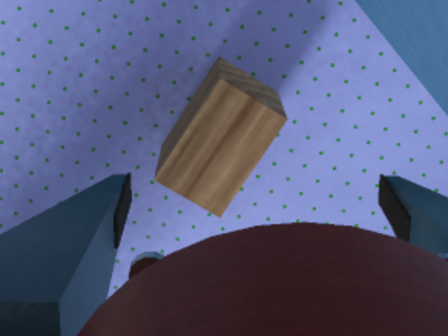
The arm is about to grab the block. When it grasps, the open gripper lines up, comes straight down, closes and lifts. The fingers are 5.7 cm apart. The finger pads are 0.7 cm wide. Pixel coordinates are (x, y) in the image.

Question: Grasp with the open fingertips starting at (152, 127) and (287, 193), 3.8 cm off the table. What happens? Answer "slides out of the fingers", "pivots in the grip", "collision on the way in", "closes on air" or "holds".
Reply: closes on air
